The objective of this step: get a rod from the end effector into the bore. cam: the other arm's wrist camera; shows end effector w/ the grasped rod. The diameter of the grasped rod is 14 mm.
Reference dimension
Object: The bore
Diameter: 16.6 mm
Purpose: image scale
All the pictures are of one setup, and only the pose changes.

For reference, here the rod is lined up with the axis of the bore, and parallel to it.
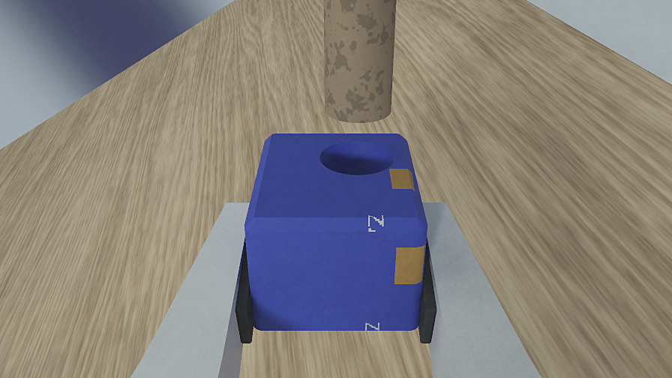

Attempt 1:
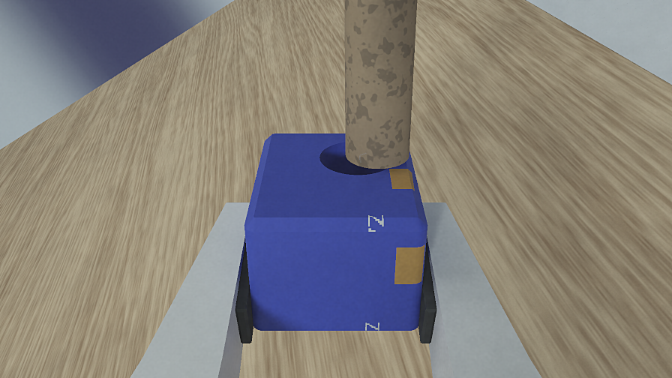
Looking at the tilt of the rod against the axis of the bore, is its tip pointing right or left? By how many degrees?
1° right
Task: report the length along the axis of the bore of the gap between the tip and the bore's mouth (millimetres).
1

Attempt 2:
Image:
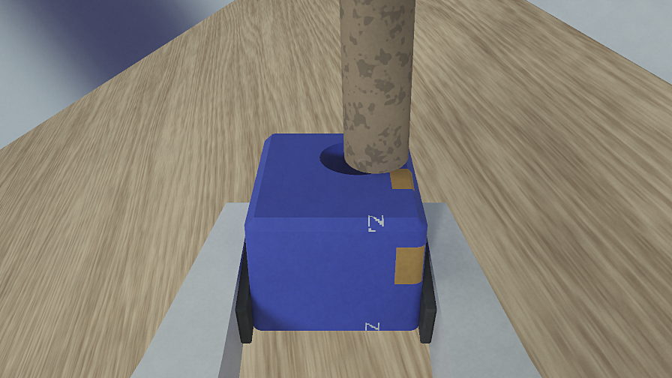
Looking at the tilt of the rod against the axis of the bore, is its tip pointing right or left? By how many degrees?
2° right
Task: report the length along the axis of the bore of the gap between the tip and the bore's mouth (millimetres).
1

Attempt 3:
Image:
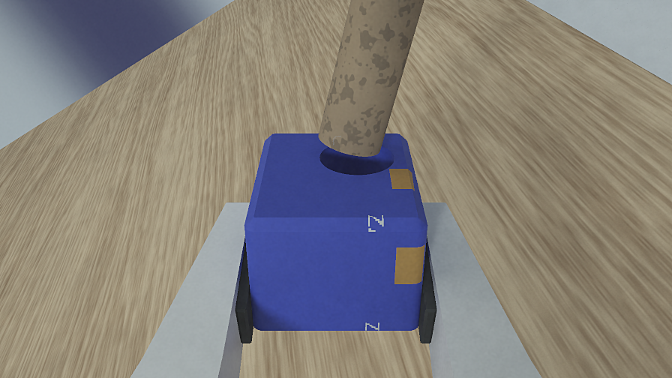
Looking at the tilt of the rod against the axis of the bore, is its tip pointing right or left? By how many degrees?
13° left
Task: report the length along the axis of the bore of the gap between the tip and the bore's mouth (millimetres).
3
